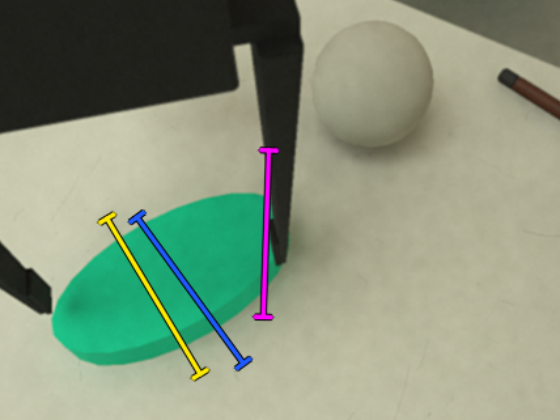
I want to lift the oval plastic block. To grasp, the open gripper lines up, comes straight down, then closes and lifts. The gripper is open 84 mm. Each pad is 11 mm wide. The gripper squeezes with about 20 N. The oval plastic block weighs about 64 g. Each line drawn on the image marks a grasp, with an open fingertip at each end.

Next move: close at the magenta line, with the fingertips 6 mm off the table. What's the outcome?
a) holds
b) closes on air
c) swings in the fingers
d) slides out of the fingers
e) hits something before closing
d
